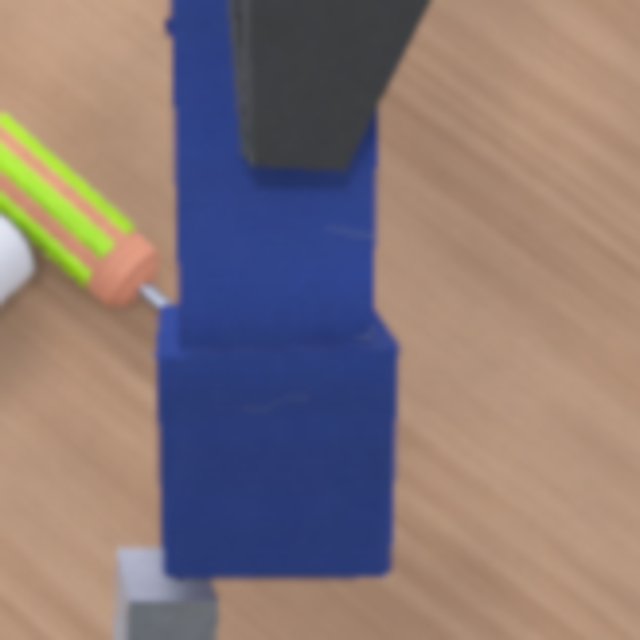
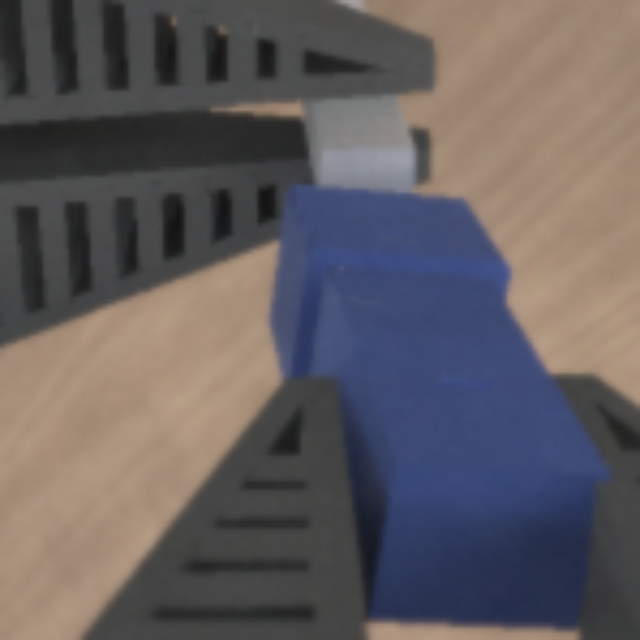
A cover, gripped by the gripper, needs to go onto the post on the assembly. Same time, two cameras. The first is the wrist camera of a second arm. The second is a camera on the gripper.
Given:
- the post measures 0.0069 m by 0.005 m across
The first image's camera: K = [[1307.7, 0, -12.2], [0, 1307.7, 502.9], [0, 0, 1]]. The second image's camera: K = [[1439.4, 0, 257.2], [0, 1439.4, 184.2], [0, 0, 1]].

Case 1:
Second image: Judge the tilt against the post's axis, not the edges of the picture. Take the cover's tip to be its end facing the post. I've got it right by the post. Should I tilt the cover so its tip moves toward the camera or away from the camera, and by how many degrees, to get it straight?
Tip toward the camera, 3°

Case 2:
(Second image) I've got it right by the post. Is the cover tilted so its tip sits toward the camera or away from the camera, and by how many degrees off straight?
Tip away from the camera, 3°

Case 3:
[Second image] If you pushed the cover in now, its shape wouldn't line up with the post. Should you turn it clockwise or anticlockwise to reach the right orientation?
Turn it anticlockwise.

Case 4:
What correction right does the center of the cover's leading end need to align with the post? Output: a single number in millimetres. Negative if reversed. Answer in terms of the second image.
1.5

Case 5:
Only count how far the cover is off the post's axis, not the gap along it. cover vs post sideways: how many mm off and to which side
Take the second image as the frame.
1.5 mm, left

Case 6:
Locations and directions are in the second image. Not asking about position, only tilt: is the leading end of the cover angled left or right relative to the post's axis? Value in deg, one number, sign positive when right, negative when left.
-4

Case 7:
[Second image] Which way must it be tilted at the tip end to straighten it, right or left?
right

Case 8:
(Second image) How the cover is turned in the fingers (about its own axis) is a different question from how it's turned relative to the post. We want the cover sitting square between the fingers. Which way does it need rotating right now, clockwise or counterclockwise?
It needs rotating counterclockwise, by 8°.

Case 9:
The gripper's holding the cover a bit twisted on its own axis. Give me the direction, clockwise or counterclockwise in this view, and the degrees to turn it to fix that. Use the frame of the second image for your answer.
Counterclockwise, 8°

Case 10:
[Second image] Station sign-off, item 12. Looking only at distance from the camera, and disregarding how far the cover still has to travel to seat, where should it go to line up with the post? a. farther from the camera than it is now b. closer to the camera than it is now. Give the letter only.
b

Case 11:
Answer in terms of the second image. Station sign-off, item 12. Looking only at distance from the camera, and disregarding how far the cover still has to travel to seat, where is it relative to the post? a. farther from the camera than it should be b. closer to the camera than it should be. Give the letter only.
a
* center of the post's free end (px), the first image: [165, 574]
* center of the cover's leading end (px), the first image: [268, 534]
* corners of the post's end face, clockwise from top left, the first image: [116, 549], [200, 549], [219, 601], [128, 601]
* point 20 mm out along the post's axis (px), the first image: [185, 223]
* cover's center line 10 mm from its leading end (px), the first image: [268, 361]
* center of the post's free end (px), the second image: [367, 179]
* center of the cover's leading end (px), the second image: [367, 263]
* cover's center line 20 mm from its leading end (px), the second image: [422, 394]
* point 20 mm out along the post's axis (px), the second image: [403, 314]
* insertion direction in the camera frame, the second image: [-0.04, -0.42, 0.91]
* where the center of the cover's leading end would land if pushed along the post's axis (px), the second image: [363, 247]
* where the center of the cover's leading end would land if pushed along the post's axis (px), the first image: [265, 575]
